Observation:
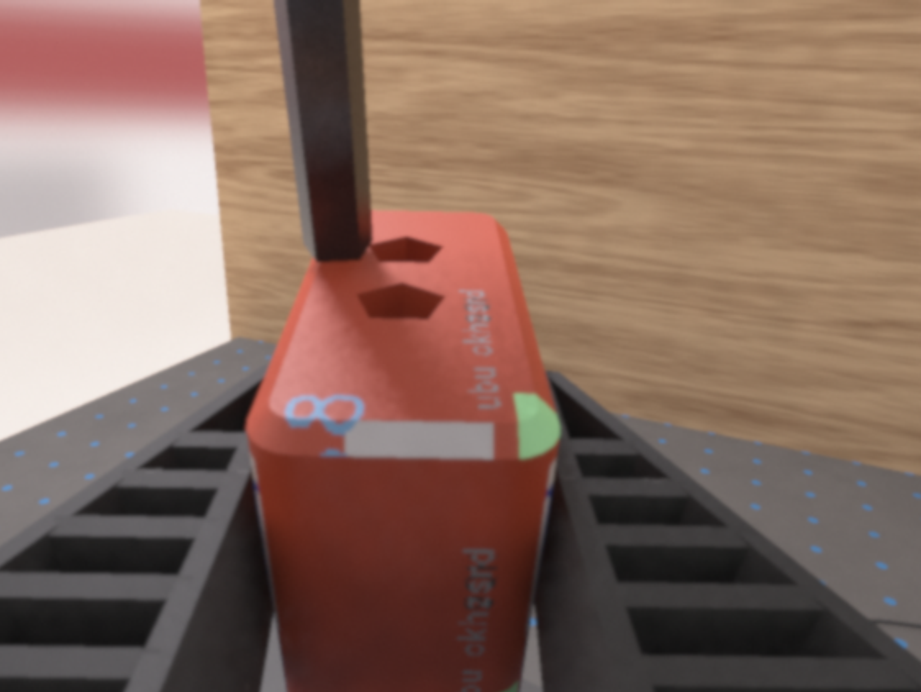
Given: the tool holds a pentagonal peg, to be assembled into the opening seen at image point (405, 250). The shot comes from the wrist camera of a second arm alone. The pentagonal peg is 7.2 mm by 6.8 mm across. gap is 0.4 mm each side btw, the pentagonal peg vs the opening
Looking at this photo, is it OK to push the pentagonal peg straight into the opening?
Not yet. Swing the pentagonal peg's back end 6° further from the camera, pivoting on its tip. Turn it 6° clockwise, as seen from its back end. Move the pentagonal peg 6.8 mm to the right and 0.8 mm further from the camera. Then slide it straight in.
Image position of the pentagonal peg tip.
(338, 248)
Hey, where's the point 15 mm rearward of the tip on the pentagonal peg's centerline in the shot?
(324, 92)
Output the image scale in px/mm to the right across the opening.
9.6
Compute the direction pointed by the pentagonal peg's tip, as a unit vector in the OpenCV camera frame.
[-0.01, 0.78, 0.62]
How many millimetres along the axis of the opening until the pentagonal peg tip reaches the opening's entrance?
0.5 mm
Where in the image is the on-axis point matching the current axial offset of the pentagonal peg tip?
(405, 245)
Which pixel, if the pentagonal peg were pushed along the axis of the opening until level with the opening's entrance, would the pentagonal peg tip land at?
(338, 253)
